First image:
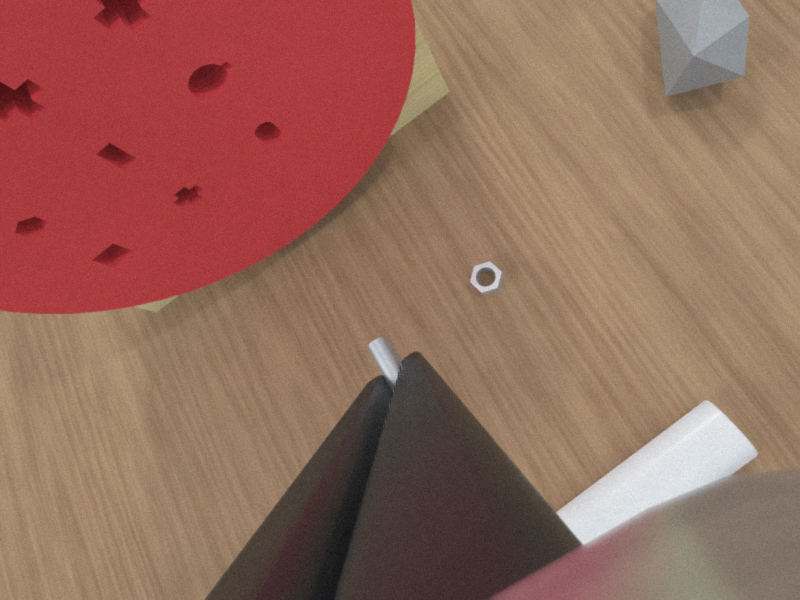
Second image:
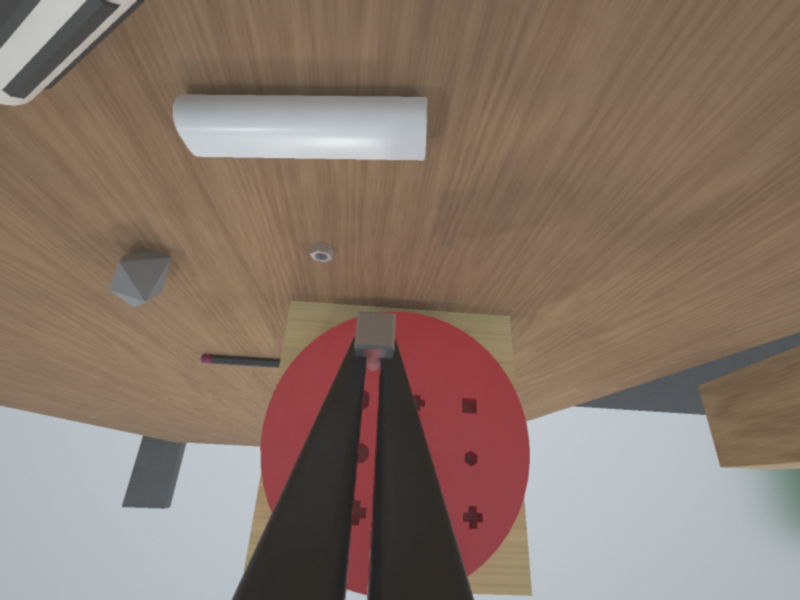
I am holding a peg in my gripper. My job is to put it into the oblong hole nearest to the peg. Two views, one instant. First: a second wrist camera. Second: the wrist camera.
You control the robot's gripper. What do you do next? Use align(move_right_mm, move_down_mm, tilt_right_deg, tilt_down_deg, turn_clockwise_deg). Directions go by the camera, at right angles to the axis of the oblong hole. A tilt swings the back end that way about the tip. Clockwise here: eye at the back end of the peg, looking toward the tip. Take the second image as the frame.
align(-3.9, 3.4, 0, 0, 0)
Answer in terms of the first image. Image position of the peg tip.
(378, 342)
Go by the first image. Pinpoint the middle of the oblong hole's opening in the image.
(268, 133)
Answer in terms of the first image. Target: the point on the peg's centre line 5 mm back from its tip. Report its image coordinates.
(388, 359)
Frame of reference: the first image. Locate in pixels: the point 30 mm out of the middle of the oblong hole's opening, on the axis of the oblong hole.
(315, 213)
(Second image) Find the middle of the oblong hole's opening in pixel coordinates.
(364, 399)
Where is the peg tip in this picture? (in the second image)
(373, 360)
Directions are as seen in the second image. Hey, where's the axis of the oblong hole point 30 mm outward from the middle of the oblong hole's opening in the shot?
(363, 388)
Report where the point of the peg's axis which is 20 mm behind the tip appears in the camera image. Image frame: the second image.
(374, 345)
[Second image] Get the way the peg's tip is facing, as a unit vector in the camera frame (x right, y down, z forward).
[-0.08, 0.41, 0.91]
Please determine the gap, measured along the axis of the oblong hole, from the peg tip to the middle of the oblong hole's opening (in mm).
69
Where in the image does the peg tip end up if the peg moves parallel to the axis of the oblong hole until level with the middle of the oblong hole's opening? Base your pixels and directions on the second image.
(371, 393)
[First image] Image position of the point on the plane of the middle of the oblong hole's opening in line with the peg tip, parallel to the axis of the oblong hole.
(265, 147)
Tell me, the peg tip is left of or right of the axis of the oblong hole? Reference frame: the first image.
Left
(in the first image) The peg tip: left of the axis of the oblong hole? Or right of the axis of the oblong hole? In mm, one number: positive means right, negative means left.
-3
